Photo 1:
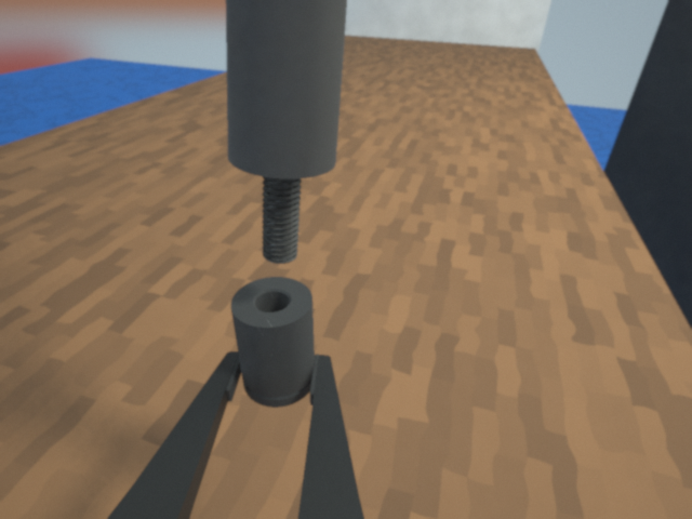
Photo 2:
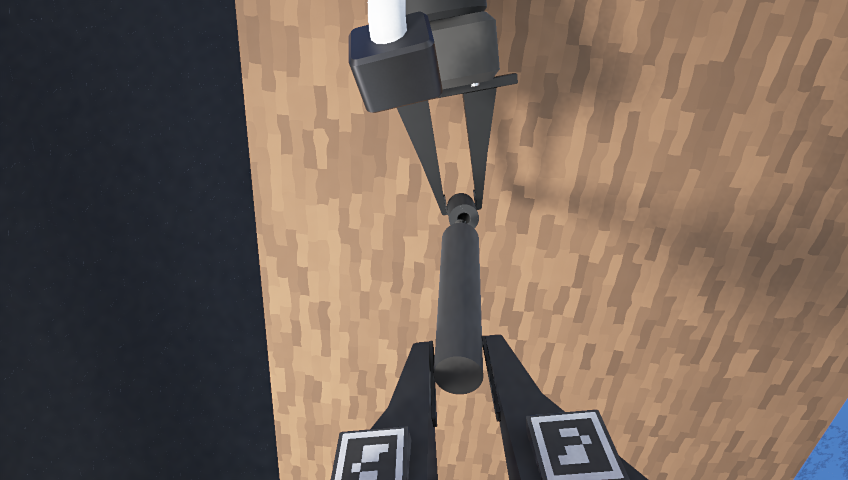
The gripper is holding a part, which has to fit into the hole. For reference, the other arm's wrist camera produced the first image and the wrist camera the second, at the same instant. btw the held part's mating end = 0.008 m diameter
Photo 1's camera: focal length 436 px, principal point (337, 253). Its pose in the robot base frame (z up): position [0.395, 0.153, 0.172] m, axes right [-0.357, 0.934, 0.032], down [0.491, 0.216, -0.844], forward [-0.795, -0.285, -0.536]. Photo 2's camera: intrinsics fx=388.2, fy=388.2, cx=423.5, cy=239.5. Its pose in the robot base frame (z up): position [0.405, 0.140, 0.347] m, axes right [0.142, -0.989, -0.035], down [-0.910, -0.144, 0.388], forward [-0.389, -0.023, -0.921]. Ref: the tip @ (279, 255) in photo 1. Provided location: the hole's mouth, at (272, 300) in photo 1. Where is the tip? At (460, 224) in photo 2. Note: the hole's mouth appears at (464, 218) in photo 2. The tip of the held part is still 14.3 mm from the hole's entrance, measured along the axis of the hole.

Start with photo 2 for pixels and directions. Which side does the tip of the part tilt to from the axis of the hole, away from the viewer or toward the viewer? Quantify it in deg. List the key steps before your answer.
Tip at (460, 224)
50 mm back along its center line: (460, 262)
If it were straight, that would be at (468, 259)
The difference has a component of 0.9 px away from the viewer
At about 1.78 px/mm, that's 0.9 / 1.78 = 0.5 mm
Its rear end leans asin(0.5 / 50) = 1° that way, so its tip points toward the viewer
Final answer: Toward, 1°
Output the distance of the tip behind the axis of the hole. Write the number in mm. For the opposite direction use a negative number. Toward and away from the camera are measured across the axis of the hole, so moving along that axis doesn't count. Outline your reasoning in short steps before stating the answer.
Photo 2: tip at (460, 224), hole at (464, 218)
Photo 1: tip at (279, 255), hole at (272, 300)
Let g be the gap along the axis, d the offset away from photo 2's camera, and s the offset to the right in photo 2
s ≈ -3.0 mm
In photo 2 it looks 3.0 mm out along the axis: 0.35 g + 0.94 d + 0.02 s = 3.0
In photo 1 it looks 9.8 mm out along the axis: 0.79 g + 0.61 d + 0.09 s = 9.8
Solving: g = 14.4 mm, d = -2.1 mm
Final answer: -2.1
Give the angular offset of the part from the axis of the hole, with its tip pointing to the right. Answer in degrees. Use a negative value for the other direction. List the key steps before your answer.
Tip at (460, 224)
50 mm back along its center line: (460, 262)
If it were straight, that would be at (468, 259)
The difference has a component of 8.8 px to the left
At about 1.98 px/mm, that's 8.8 / 1.98 = 4.4 mm
Its rear end leans asin(4.4 / 50) = 5° that way, so its tip points to the right
Final answer: 5
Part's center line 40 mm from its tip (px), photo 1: (285, 63)
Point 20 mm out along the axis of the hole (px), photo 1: (265, 228)
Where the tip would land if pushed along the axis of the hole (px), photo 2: (458, 217)
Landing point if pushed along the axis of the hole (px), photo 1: (283, 305)
